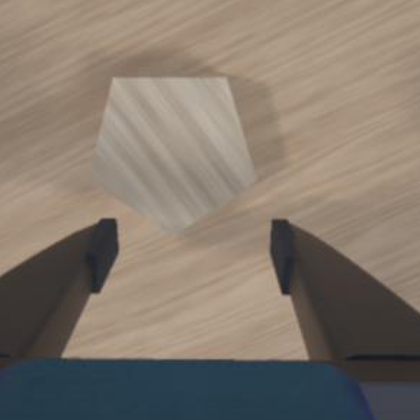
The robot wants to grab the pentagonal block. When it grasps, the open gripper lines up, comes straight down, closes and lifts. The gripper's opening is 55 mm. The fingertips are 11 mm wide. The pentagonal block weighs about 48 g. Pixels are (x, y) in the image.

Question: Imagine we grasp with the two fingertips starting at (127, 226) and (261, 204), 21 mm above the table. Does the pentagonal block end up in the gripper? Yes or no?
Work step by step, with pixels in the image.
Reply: Way in: clear.
The fingers overlap it by 13 mm from their tips.
They meet a corner or a slope.
That's too steep for friction to hold.
Answer: No
